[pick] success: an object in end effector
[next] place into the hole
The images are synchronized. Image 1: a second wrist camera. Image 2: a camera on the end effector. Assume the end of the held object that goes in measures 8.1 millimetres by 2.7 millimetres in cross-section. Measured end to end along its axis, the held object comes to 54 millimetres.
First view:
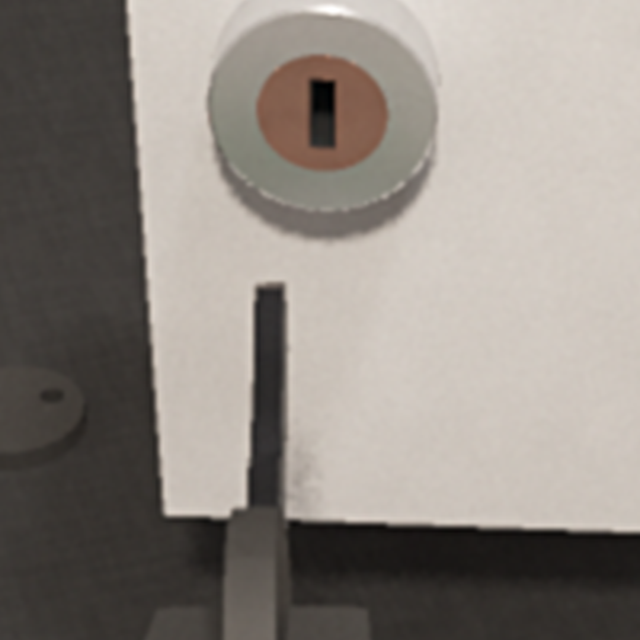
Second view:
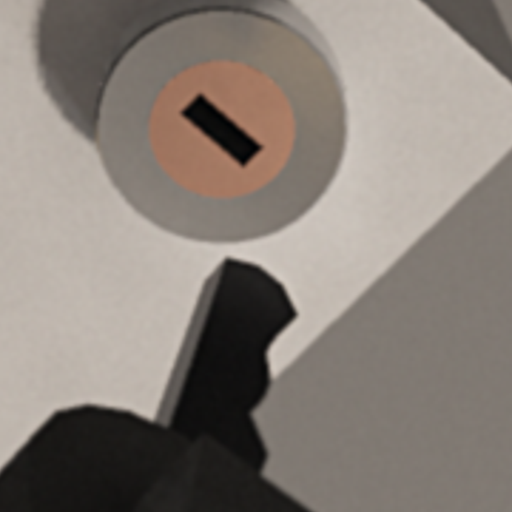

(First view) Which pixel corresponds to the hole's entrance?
[322, 114]

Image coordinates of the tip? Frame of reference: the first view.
[271, 292]

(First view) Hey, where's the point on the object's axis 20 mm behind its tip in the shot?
[267, 447]

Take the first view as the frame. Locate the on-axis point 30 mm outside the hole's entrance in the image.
[304, 274]

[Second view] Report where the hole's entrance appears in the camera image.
[221, 130]

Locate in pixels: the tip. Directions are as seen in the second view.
[260, 286]

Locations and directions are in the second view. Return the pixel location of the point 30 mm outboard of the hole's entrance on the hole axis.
[216, 256]

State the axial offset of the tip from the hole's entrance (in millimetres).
36 mm

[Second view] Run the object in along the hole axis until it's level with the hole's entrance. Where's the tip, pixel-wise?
[258, 127]

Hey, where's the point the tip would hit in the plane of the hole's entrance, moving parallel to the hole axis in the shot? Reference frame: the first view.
[297, 93]

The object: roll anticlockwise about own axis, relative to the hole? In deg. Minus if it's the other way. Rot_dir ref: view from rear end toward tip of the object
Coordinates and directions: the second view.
2.7

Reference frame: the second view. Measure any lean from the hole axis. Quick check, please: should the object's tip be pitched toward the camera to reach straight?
Yes

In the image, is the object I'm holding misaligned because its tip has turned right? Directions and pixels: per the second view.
Yes

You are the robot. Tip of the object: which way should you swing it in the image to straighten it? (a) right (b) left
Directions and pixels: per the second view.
b

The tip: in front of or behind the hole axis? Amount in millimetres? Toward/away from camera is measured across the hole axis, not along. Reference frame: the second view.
0 mm

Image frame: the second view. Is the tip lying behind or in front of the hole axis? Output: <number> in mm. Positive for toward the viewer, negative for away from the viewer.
0
